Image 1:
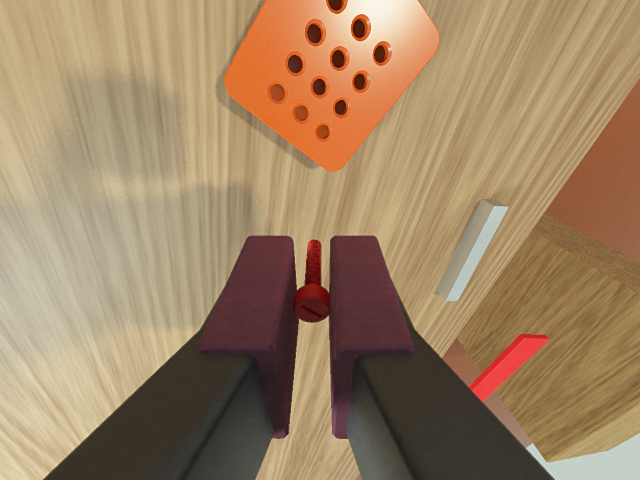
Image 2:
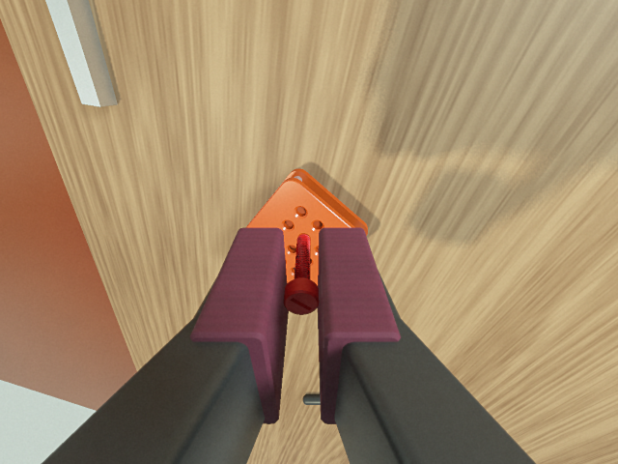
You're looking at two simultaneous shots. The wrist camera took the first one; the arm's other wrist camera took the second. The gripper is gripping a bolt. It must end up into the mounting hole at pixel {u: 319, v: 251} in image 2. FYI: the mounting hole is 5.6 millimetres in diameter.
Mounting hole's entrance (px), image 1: (295, 64)
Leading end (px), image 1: (314, 244)
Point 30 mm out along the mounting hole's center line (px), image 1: (307, 61)
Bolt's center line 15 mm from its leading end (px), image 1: (313, 281)
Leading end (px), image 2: (303, 239)
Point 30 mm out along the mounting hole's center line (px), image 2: (309, 289)
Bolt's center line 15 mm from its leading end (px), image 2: (302, 274)
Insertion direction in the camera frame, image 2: [0.19, -0.53, 0.83]
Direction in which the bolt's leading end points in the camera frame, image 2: [0.00, -0.54, 0.84]
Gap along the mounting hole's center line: 52 mm
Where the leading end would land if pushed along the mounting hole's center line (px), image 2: (326, 177)
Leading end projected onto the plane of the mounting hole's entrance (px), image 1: (295, 180)
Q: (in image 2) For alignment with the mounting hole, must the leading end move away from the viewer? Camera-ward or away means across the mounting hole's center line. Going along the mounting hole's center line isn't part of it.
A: Yes
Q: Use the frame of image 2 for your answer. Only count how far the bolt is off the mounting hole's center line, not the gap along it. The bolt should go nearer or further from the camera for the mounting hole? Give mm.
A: Further, 42 mm.
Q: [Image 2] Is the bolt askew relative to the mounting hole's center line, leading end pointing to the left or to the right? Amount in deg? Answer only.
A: 10° left
